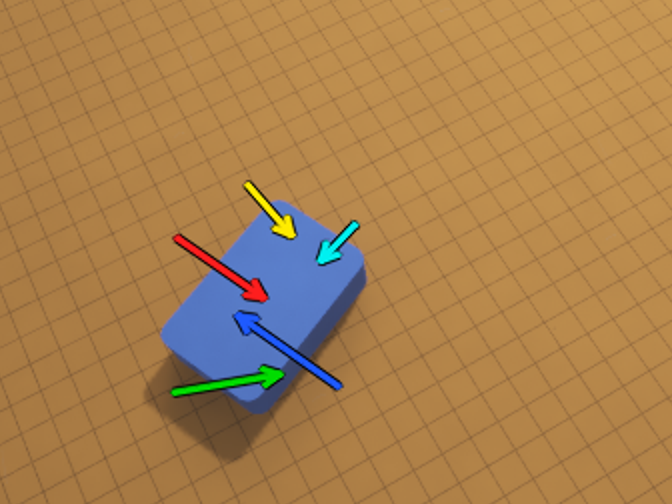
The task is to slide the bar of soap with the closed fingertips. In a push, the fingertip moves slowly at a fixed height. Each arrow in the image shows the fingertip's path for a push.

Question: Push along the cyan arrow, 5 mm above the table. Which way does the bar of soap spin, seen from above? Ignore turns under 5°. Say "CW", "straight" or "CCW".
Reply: straight
